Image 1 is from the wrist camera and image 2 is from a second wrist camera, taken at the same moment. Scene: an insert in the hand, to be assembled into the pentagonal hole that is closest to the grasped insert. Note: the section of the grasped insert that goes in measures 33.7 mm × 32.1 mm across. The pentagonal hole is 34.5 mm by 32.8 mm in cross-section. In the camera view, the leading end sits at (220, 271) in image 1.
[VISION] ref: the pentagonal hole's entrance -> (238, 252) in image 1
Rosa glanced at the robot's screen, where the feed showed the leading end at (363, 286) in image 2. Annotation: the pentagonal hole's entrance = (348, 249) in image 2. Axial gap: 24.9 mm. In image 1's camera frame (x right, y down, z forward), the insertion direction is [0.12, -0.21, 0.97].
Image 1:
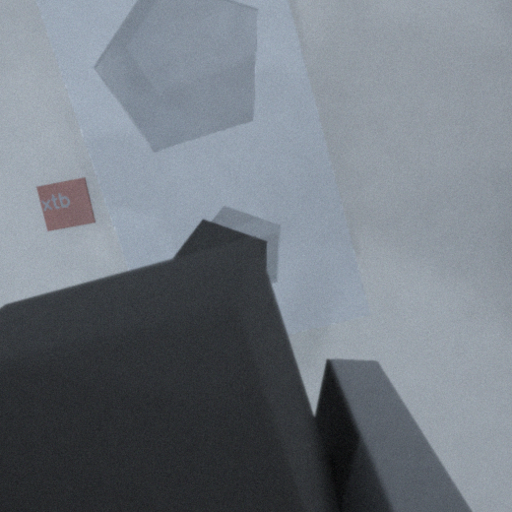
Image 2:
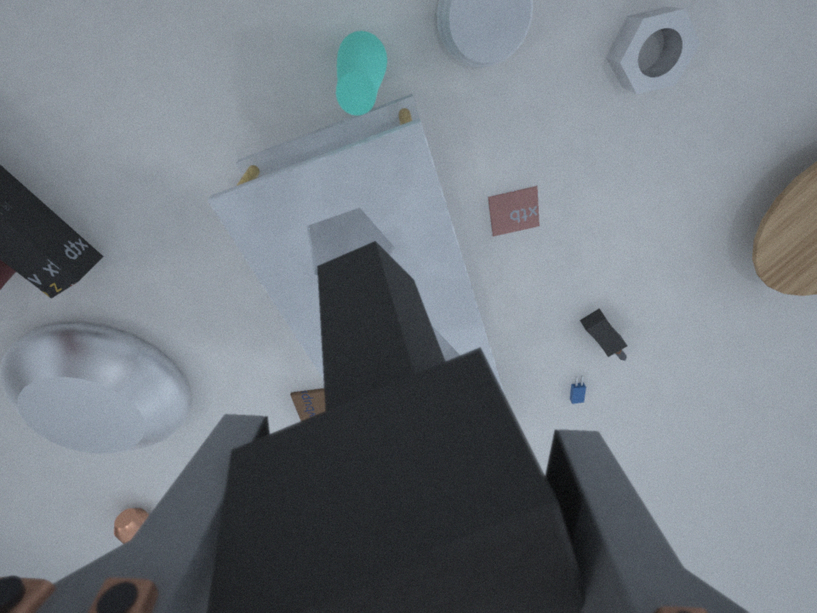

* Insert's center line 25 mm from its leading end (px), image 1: (207, 300)
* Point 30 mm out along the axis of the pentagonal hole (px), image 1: (241, 280)
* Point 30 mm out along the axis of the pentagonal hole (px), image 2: (344, 293)
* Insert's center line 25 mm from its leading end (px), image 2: (373, 330)
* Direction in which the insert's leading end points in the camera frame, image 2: [-0.19, -0.57, 0.80]
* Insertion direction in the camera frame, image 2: [-0.06, -0.59, 0.81]
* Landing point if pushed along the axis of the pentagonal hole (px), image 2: (365, 251)
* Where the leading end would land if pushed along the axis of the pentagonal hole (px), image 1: (220, 249)

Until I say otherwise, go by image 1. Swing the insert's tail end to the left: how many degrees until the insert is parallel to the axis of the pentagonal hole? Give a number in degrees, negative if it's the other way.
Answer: -8

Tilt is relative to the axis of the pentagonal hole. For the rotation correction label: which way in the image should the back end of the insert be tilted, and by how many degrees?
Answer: Right, 8°

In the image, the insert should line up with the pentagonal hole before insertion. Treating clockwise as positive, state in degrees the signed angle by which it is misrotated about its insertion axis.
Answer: -2°

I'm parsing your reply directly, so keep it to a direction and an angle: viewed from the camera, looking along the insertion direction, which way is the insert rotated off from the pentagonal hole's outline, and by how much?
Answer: counterclockwise 2°

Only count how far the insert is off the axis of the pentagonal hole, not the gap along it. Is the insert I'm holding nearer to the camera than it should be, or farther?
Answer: It's nearer than it should be.

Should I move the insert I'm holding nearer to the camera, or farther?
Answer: I should move it farther.

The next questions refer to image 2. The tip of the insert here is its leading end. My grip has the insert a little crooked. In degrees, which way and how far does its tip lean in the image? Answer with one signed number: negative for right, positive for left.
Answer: 8°

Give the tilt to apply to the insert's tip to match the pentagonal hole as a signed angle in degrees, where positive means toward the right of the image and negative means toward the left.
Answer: +8°
